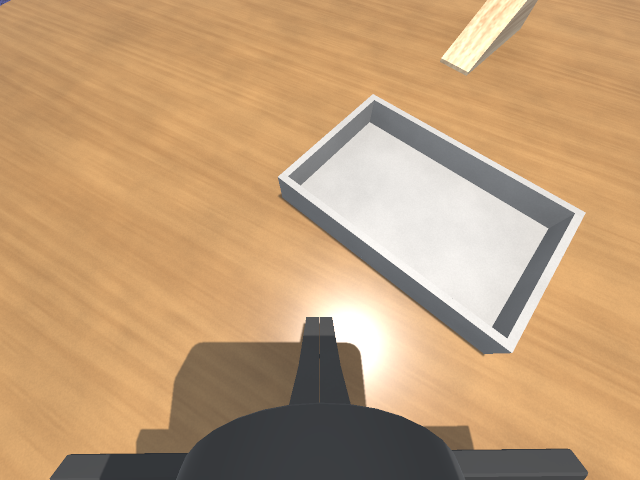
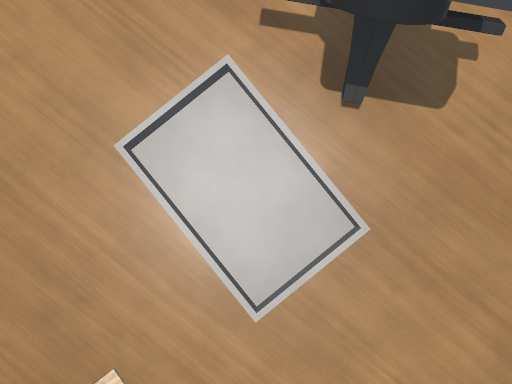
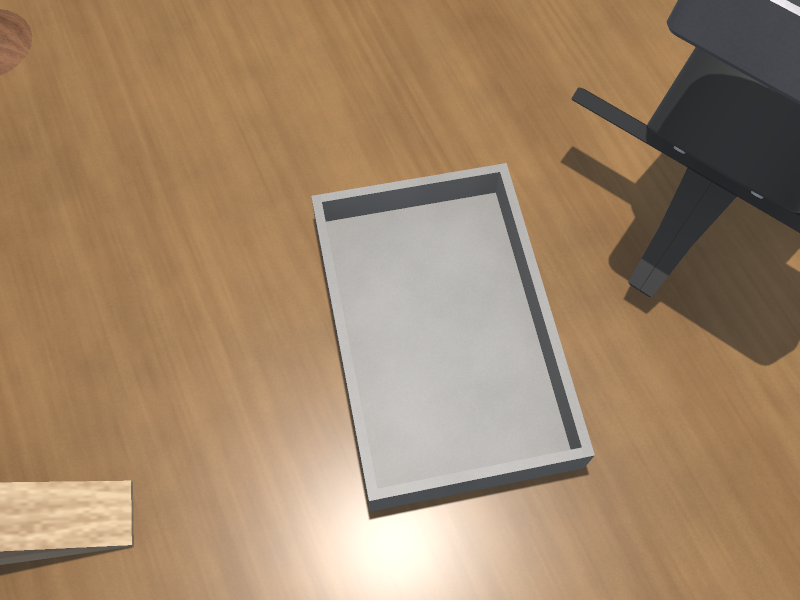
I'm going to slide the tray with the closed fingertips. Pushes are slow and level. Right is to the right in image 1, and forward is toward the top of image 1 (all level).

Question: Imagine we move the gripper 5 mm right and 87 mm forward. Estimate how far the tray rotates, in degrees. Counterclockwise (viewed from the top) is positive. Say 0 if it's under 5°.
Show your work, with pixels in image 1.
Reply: The push goes from (319, 325) to (328, 172).
In image 1, it goes mostly up.
The center of mass is at (417, 208). Projected to the push's height, it's at (420, 203).
The push's line passes left of the center of mass.
Pushing up, left of the center of mass, turns it clockwise.
Answer: -21

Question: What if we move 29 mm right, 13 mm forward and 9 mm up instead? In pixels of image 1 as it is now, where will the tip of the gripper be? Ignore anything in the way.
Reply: (384, 293)

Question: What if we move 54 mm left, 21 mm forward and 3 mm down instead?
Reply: (211, 281)

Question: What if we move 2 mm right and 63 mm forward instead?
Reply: (323, 207)

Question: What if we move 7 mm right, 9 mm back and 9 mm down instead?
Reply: (333, 347)
